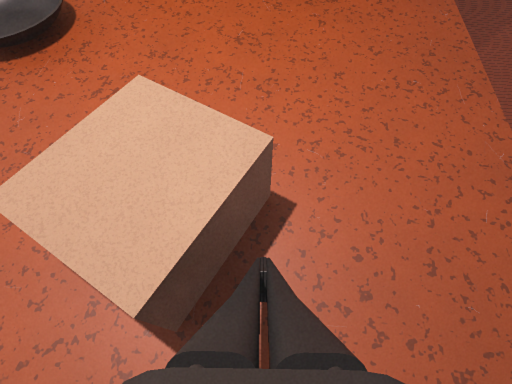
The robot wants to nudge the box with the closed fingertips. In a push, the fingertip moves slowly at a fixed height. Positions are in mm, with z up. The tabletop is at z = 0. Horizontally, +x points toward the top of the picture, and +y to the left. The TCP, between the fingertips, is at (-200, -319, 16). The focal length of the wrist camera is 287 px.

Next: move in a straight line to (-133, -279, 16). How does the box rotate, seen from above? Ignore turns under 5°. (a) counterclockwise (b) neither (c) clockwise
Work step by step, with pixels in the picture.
The push goes from (263, 270) to (205, 176).
In the picture, it goes mostly up.
The center of mass is at (156, 197). Projected to the push's height, it's at (164, 209).
The push's line passes right of the center of mass.
Pushing up, right of the center of mass, turns it counterclockwise.
Answer: a
